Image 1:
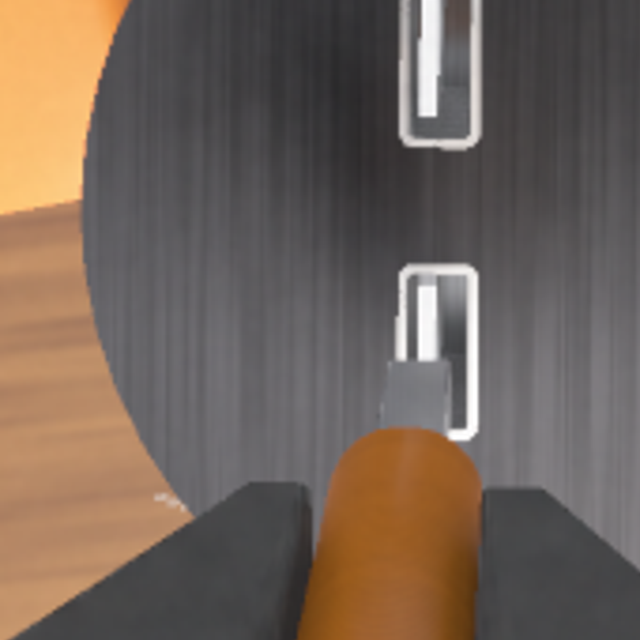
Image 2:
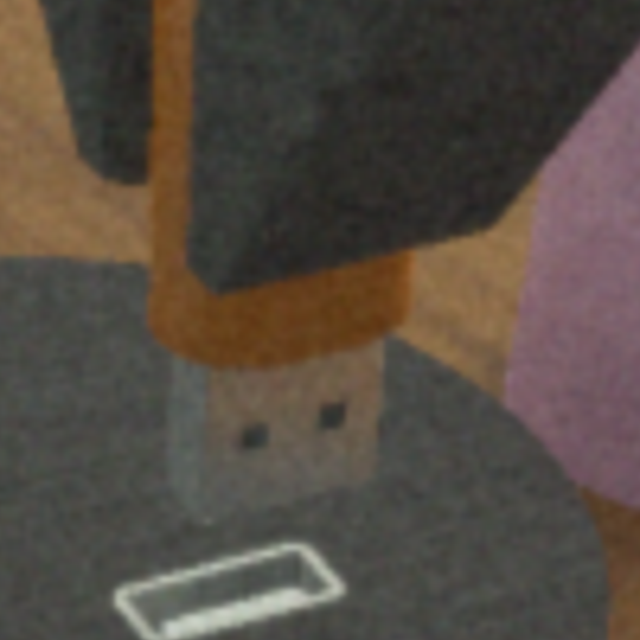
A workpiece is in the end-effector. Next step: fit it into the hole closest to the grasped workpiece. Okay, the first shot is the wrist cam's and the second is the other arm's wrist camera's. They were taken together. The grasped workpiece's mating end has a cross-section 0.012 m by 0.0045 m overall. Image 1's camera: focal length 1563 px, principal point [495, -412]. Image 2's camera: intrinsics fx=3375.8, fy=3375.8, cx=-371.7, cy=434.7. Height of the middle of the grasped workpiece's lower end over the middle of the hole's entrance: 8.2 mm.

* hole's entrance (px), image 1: [437, 352]
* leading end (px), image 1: [418, 439]
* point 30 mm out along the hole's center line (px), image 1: [409, 609]
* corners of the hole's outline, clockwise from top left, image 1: [407, 273], [469, 274], [468, 431], [406, 429]
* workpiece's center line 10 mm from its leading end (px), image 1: [408, 523]
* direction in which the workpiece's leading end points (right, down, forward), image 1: [0.02, -0.02, 1.00]
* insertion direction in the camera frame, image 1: [0.02, -0.02, 1.00]
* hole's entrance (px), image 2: [228, 593]
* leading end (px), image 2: [271, 485]
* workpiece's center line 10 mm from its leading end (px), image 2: [277, 348]
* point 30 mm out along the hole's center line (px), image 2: [243, 177]
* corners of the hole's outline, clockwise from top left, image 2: [122, 595], [298, 549], [334, 590], [156, 638]
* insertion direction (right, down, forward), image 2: [0.07, 0.83, 0.55]
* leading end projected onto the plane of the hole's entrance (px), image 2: [267, 592]
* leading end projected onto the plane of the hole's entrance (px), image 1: [425, 380]
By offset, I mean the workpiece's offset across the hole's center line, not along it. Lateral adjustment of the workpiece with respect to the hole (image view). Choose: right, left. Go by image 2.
Left
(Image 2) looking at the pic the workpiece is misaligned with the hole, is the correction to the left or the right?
to the left
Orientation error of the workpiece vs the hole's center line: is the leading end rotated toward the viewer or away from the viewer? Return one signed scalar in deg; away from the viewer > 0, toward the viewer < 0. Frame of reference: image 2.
0
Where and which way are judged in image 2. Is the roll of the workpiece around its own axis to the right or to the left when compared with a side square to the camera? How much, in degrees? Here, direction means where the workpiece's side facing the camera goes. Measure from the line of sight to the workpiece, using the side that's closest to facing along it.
29° right
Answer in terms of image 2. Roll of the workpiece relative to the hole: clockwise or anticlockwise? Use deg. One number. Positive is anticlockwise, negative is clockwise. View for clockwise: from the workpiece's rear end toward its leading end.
0
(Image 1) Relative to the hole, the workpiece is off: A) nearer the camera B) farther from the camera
B
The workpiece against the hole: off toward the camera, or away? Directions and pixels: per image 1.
away
